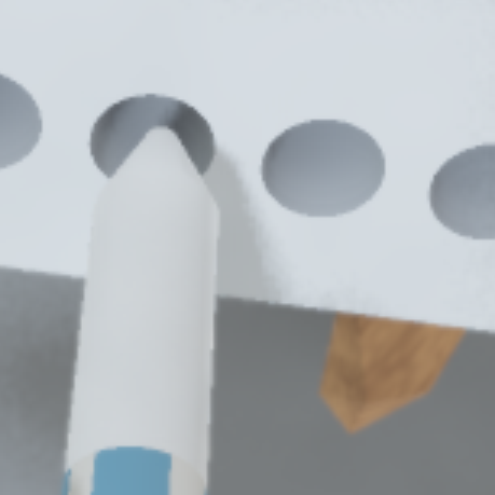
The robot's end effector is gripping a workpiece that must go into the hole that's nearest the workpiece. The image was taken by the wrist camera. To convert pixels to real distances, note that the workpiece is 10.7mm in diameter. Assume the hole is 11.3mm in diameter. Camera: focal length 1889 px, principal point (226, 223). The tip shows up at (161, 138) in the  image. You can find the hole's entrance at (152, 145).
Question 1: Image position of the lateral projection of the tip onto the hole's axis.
(152, 151)

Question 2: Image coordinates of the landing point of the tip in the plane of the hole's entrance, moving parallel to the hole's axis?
(162, 132)

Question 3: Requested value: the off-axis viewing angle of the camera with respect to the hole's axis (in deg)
37

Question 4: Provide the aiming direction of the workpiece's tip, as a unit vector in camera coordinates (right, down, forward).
[0.03, -0.71, 0.70]

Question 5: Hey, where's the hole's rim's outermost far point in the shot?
(149, 194)

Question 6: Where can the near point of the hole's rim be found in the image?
(155, 94)

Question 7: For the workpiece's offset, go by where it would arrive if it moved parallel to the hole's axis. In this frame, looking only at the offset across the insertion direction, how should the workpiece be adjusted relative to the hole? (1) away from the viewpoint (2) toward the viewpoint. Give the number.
1

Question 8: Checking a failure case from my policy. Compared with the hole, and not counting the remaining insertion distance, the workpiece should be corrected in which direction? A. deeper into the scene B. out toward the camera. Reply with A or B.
A

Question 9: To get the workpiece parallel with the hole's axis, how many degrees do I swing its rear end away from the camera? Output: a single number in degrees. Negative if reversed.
-6

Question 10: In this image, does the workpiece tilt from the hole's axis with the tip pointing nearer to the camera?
yes

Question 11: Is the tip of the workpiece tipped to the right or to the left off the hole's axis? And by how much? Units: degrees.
1° right

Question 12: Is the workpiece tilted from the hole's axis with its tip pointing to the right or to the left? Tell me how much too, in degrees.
1° right
